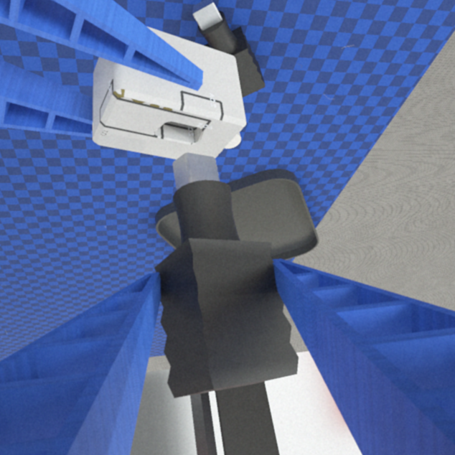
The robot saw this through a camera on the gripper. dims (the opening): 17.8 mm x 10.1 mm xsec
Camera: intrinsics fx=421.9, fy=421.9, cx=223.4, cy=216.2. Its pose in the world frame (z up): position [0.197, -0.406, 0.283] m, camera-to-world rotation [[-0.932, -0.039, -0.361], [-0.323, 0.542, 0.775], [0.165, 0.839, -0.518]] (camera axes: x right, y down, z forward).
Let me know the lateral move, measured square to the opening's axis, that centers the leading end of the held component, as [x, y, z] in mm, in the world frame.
[4.6, 1.0, -0.2]

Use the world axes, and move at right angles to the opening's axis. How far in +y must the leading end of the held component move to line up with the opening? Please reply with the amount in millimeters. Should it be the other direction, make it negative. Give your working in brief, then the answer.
Move right ≈ -4.7 mm, along [-0.95, -0.32, 0.05]
Move away from the camera ≈ -0.5 mm, along [-0.32, 0.94, -0.14]
y: -4.7 × -0.32 + -0.5 × 0.94 = 1.0 mm
Answer: 1.0

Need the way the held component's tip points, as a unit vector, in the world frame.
[0.06, -0.13, -0.99]

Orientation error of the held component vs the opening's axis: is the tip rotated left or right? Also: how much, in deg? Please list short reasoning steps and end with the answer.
Tip at (195, 160)
50 mm back along its center line: (219, 295)
If it were straight, that would be at (210, 296)
The difference has a component of 9.3 px right
At about 3.17 px/mm, that's 9.3 / 3.17 = 2.9 mm
Its tail end leans asin(2.9 / 50) = 3° that way, so its tip points left
Answer: Left, 3°

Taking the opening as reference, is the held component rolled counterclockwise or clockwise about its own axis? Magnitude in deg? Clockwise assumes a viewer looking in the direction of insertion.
Clockwise, 2°

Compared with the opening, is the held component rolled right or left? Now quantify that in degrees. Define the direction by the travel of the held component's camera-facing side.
Right, 2°
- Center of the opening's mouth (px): (180, 133)
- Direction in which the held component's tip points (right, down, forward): [-0.17, -0.90, 0.39]
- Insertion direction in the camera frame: [-0.12, -0.91, 0.40]
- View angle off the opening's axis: 55°
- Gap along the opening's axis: 11.8 mm
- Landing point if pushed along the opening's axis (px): (193, 133)
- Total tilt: 3°
